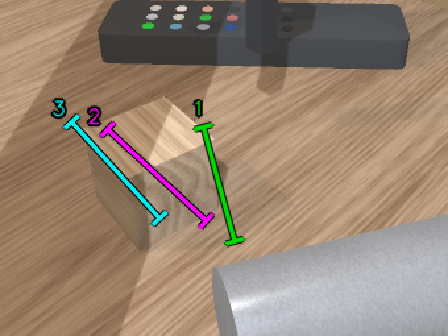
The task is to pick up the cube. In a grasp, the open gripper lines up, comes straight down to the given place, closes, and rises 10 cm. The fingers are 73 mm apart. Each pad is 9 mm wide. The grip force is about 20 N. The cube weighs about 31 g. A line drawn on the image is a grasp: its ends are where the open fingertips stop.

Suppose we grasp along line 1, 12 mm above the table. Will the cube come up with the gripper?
No
